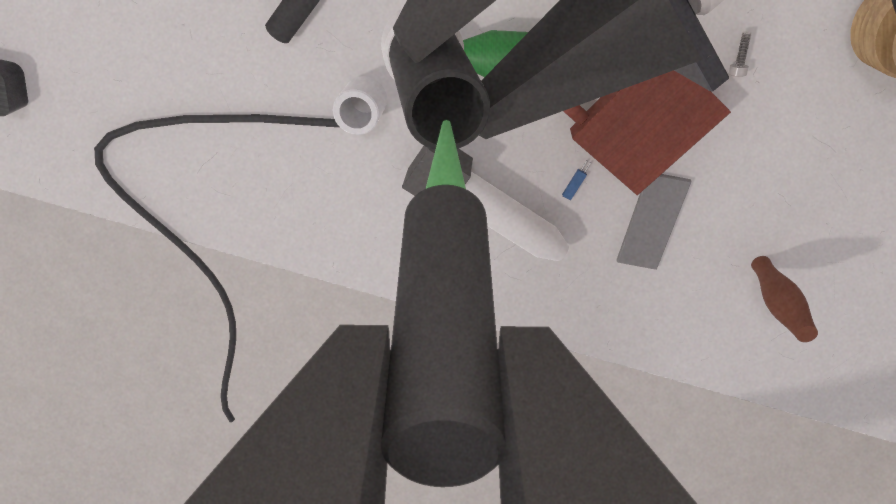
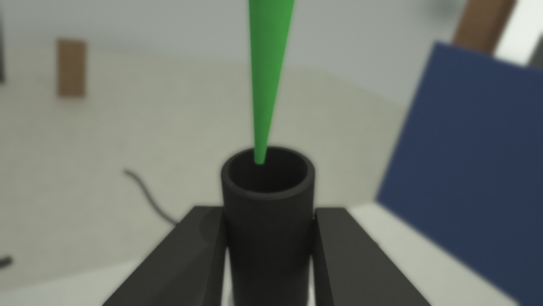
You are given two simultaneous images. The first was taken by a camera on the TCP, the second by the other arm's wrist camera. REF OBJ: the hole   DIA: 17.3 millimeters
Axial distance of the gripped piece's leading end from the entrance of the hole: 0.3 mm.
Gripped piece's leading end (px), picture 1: [446, 124]
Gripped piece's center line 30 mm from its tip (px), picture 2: [270, 18]

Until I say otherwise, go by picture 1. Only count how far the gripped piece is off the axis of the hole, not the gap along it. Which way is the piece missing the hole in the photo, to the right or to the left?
It's missing it to the left.

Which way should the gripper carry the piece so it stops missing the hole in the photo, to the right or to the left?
It should carry it to the right.
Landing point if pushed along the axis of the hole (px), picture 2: [259, 163]
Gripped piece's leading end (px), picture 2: [259, 162]
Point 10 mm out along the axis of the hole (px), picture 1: [455, 130]
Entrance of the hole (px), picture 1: [448, 112]
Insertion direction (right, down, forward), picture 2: [0.01, 0.85, 0.52]
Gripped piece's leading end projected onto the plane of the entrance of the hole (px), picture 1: [446, 123]
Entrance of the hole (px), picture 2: [267, 168]
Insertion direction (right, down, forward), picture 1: [-0.16, -0.58, 0.80]

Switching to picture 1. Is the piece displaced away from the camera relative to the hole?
Yes

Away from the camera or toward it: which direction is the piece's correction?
Toward the camera.
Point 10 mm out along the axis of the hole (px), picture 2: [266, 127]

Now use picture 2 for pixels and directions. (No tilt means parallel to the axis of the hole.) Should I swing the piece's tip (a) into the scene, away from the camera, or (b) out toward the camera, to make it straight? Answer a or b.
a

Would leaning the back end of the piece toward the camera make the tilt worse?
No
